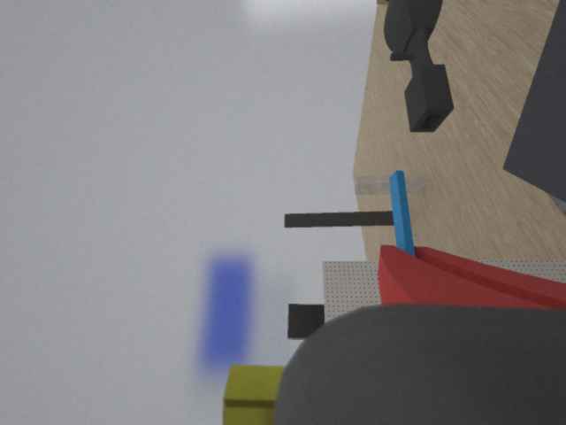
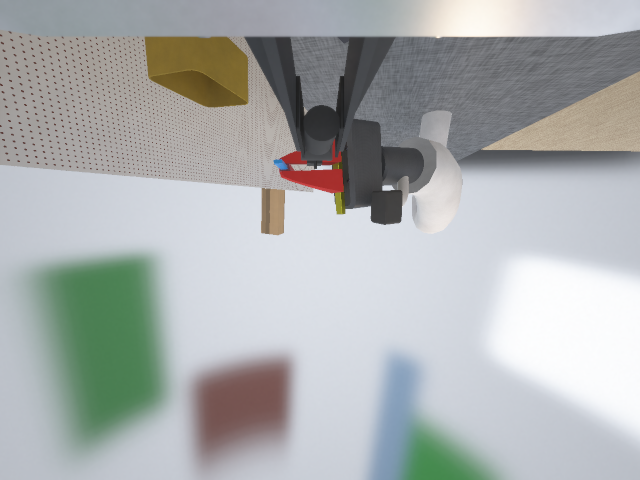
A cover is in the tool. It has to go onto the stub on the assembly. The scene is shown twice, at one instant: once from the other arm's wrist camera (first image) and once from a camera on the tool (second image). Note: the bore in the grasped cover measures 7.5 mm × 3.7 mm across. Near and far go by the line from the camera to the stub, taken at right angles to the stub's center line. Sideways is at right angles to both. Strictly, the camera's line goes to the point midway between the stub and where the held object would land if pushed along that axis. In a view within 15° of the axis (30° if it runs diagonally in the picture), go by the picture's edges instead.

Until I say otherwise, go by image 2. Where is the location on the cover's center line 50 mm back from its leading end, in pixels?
(316, 147)

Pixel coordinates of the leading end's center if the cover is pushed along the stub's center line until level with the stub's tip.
(314, 161)

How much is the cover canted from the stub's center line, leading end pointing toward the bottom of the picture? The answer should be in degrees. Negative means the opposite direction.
-1

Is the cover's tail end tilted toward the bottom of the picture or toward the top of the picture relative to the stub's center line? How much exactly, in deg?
down, 1°

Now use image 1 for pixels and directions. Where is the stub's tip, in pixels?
(396, 174)

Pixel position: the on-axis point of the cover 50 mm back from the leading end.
(409, 6)

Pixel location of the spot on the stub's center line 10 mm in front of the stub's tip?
(393, 153)

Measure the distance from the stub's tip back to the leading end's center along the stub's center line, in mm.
2.2 mm

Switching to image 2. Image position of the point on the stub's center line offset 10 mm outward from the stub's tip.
(275, 159)

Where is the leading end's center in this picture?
(314, 161)

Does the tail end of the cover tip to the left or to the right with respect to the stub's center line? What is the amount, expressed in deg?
right, 2°

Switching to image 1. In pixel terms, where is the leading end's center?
(430, 121)

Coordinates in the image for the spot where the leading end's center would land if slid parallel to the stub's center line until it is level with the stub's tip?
(431, 127)

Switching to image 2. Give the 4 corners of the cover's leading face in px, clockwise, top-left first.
(306, 155), (321, 155), (321, 166), (306, 166)

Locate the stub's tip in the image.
(277, 161)
